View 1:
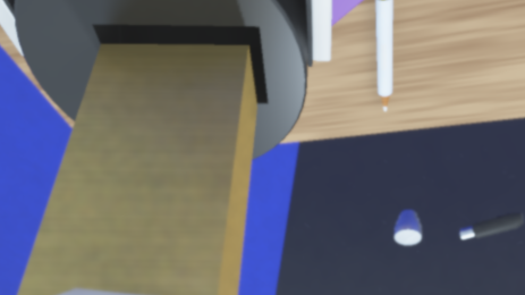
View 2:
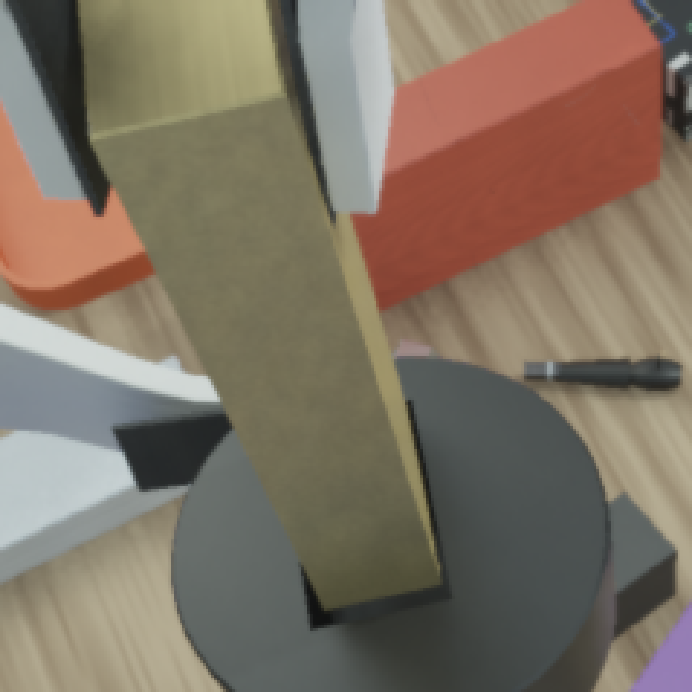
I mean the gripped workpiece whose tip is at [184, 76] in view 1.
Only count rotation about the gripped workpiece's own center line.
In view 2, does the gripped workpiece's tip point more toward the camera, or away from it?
away

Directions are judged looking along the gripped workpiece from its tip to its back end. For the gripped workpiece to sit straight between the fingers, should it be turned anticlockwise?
yes
